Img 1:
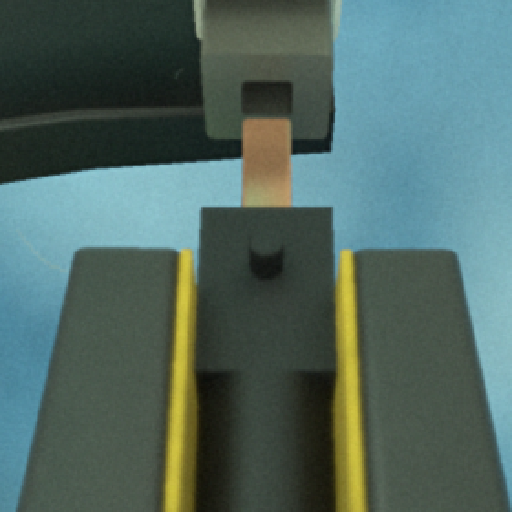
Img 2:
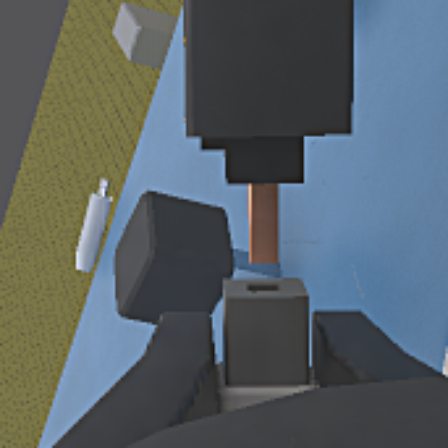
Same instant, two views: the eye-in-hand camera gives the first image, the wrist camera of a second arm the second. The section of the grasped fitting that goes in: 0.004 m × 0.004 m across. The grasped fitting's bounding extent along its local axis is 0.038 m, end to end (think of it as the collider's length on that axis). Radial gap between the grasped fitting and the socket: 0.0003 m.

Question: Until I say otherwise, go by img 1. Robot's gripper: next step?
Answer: It's lined up and straight, so slide it straight in.

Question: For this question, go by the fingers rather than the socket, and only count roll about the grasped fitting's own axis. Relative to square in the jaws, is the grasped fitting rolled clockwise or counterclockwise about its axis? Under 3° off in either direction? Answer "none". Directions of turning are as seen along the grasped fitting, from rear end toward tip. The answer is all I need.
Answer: none
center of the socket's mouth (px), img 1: [267, 98]
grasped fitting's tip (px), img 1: [267, 132]
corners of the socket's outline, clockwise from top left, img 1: [240, 81], [293, 81], [292, 115], [241, 115]
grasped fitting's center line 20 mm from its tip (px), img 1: [265, 340]
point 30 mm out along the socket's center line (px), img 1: [265, 416]
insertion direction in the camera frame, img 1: [0.00, -0.85, 0.53]
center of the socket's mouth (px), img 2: [264, 287]
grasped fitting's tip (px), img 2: [263, 260]
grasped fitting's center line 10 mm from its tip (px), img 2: [263, 187]
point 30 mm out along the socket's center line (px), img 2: [262, 68]
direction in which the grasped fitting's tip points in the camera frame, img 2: [0.02, 0.99, 0.14]
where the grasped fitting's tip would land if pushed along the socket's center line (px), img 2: [264, 287]
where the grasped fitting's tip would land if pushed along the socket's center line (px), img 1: [267, 98]
